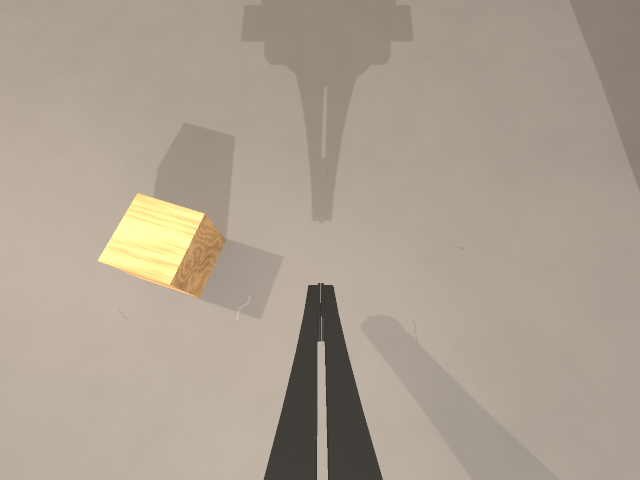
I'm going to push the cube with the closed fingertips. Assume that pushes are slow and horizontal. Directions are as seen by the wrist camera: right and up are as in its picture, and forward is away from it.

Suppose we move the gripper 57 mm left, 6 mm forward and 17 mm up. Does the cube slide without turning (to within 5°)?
Yes

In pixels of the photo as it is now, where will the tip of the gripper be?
(171, 245)

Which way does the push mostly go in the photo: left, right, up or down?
left
